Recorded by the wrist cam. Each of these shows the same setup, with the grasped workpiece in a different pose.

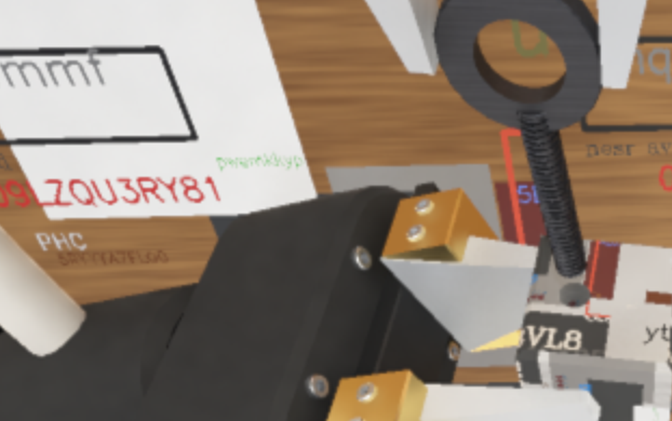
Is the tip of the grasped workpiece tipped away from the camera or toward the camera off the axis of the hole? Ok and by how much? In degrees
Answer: Toward, 2°
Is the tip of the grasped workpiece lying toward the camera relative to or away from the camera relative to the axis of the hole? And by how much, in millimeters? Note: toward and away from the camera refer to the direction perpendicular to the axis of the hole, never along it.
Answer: Toward, 2 mm
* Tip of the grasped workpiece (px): (571, 266)
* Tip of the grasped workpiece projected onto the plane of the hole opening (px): (575, 302)
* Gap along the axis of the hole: 10 mm

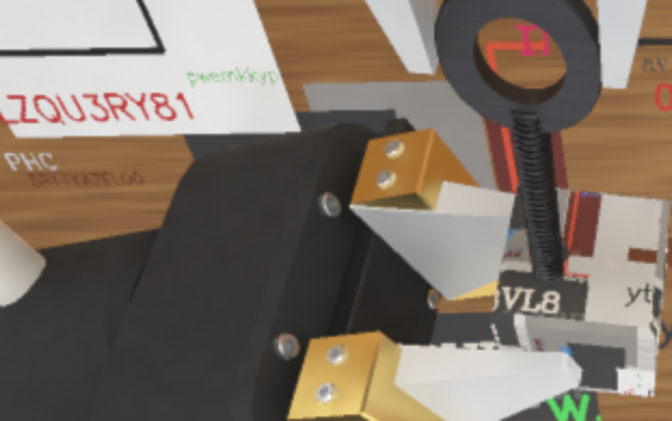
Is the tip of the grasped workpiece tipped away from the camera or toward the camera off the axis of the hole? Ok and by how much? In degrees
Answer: Toward, 9°
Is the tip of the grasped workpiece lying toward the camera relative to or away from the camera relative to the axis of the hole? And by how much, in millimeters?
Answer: Toward, 5 mm
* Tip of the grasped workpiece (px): (548, 272)
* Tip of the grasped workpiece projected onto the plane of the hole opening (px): (548, 274)
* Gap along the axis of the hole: 1 mm

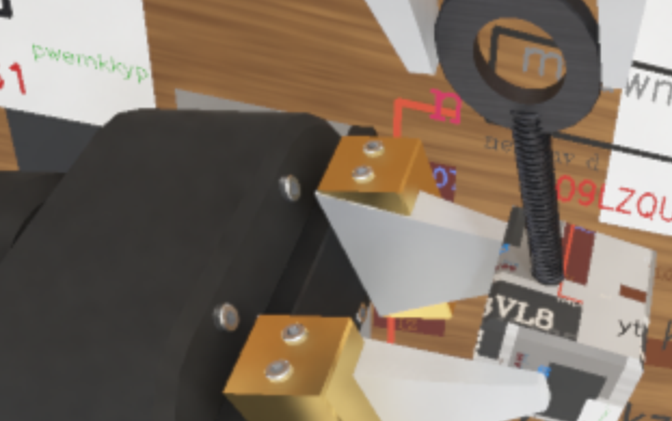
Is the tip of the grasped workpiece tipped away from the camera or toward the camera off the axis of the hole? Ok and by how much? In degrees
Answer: Away, 2°
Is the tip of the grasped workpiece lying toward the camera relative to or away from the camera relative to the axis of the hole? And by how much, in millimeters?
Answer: Toward, 2 mm
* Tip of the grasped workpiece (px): (548, 272)
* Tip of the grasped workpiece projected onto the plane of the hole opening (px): (545, 281)
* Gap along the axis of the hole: 3 mm

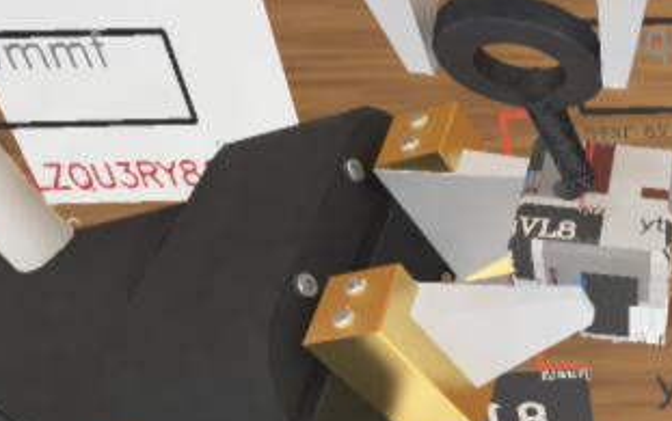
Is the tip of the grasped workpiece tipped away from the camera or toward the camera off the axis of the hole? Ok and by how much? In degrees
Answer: Away, 27°
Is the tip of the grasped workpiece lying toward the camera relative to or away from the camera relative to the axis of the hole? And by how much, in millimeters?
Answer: Toward, 1 mm
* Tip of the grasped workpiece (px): (580, 179)
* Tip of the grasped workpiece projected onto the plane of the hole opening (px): (581, 192)
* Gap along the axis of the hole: 3 mm

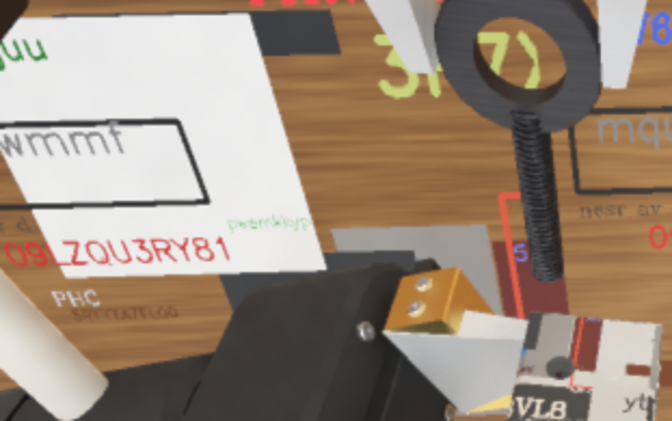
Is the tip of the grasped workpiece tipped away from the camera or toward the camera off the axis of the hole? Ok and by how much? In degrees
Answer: 0°
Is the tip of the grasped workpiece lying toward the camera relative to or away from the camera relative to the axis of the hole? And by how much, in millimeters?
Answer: 0 mm
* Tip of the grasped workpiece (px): (548, 272)
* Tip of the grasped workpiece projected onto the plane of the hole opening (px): (560, 367)
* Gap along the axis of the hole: 29 mm

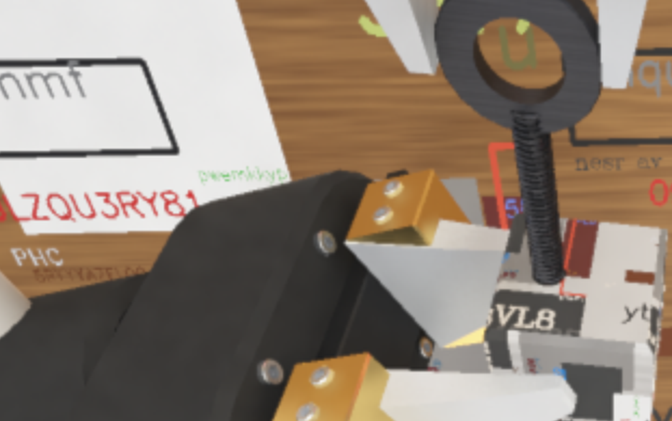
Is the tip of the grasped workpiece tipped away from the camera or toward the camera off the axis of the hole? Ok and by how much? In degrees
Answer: 0°
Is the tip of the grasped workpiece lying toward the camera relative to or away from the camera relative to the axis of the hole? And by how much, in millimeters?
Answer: 0 mm
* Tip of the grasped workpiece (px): (548, 272)
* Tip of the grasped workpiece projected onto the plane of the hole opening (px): (548, 272)
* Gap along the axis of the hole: 0 mm

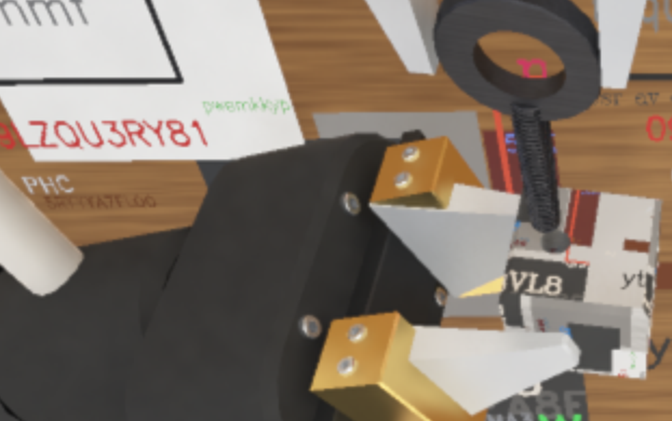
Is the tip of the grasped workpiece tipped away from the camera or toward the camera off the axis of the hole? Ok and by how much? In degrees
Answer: Away, 10°
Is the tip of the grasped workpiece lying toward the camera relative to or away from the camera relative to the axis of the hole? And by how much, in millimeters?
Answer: Toward, 5 mm
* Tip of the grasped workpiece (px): (545, 220)
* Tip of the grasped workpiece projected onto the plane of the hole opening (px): (550, 263)
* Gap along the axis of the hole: 13 mm

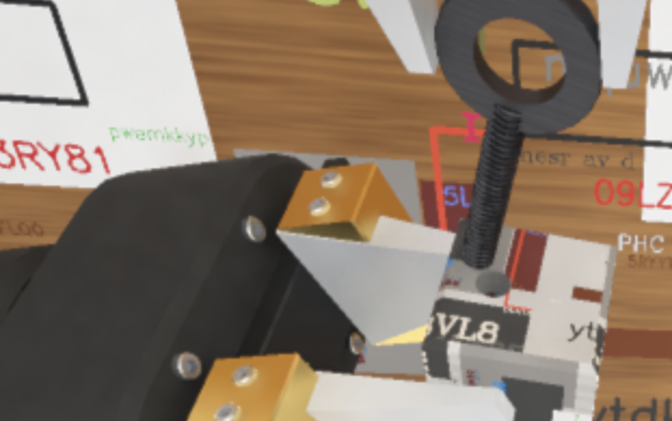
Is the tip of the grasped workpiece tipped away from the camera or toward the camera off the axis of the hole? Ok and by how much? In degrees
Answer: Away, 3°
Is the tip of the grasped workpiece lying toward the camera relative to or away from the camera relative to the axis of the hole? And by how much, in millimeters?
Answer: Away, 5 mm
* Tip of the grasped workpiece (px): (477, 257)
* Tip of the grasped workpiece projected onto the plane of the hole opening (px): (477, 261)
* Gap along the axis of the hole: 1 mm
